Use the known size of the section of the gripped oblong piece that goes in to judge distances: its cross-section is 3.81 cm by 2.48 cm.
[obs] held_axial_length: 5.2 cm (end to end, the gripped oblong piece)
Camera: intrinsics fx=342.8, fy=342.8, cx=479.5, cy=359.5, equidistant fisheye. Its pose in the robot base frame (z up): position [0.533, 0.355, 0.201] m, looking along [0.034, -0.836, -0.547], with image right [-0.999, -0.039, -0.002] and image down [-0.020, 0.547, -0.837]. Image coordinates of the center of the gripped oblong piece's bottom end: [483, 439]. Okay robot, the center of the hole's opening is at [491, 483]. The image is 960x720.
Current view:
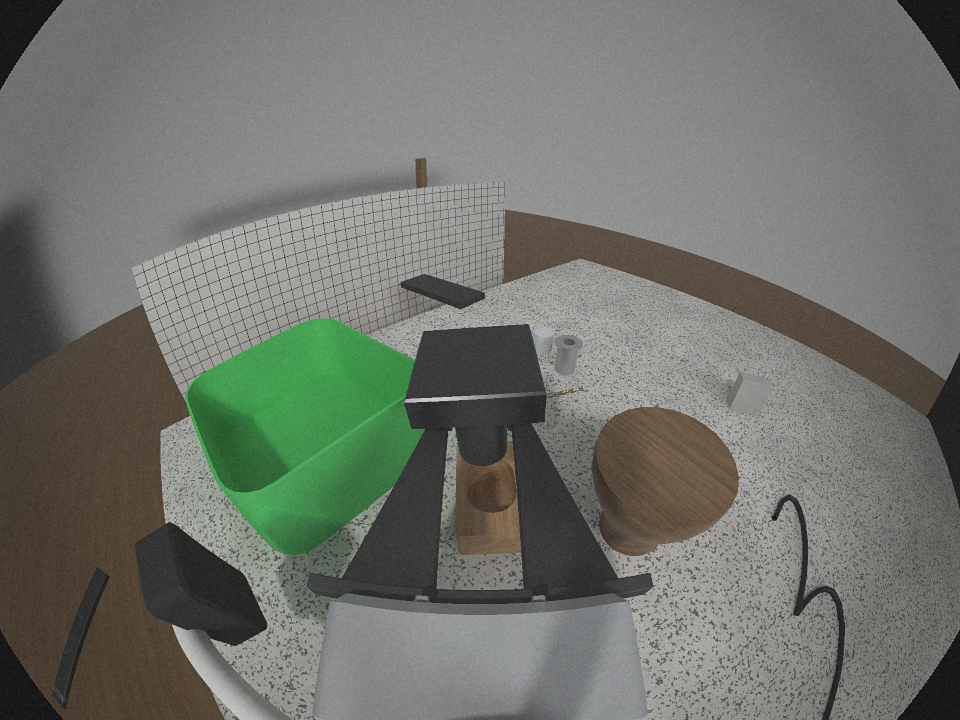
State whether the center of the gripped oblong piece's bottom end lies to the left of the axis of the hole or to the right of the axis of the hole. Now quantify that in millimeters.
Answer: Left, 5.0 mm
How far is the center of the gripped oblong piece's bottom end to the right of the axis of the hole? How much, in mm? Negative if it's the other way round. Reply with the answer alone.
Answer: -5.0
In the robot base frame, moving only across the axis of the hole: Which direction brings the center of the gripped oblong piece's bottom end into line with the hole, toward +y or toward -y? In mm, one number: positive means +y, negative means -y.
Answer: -3.0
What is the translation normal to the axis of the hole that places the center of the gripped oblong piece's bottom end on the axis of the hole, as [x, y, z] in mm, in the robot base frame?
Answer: [-4.9, -3.0, 0.0]
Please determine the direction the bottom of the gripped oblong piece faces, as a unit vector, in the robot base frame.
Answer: [-0.07, -0.03, -1.00]
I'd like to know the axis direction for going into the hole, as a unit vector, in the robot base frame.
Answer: [0.00, 0.00, -1.00]
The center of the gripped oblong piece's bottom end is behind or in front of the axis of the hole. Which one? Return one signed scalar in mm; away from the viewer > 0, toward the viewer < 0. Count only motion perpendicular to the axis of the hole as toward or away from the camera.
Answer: -2.9
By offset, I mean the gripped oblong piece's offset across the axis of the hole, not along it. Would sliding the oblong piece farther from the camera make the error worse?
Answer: No
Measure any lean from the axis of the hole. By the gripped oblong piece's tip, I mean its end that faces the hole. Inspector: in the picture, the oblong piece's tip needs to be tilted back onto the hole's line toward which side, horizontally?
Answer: Left
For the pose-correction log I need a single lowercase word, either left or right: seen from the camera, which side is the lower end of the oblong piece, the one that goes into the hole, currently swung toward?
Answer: right
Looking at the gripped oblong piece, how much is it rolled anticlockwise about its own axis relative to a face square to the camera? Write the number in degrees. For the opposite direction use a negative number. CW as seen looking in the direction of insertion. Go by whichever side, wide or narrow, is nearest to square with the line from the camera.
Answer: -4
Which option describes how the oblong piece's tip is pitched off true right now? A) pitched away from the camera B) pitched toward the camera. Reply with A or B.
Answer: A
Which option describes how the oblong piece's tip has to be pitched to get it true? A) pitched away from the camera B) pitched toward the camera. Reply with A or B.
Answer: B
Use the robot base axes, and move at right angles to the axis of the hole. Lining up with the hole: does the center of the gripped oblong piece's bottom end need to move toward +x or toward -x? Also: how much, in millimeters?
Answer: -x, 4.9 mm
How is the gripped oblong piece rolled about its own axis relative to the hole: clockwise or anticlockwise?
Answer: Clockwise
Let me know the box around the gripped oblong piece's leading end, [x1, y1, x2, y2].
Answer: [461, 415, 505, 465]
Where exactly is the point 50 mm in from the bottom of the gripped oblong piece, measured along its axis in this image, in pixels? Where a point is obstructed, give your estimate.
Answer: [475, 360]
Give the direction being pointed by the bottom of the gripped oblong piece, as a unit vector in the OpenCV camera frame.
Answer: [0.07, 0.82, 0.57]
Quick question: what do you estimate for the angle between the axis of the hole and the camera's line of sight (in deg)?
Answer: 36°
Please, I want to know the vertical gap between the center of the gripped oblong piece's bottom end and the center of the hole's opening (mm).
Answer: 43.3 mm
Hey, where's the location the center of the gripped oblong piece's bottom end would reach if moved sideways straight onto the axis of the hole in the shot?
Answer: [492, 435]
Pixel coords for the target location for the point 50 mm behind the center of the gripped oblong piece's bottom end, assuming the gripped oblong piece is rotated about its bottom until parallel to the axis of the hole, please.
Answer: [483, 358]
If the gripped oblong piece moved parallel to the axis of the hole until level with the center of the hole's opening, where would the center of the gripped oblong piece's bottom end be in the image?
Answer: [482, 486]
